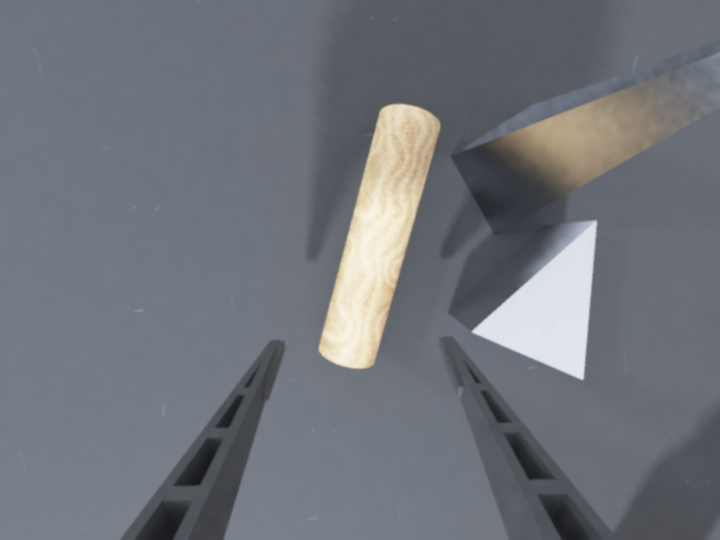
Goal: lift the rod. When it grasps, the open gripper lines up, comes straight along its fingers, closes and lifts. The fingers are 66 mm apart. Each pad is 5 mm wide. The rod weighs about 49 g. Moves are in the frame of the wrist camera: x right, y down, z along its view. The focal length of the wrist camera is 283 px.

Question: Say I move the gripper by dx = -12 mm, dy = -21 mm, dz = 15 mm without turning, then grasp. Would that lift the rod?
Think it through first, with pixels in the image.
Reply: Open fingertips: [267, 293] and [404, 290]
Their height above the table: 22 mm
Way in: clear.
The fingers overlap it by 9 mm from their tips.
They meet a corner or a slope.
That's too steep for friction to hold.
Answer: No
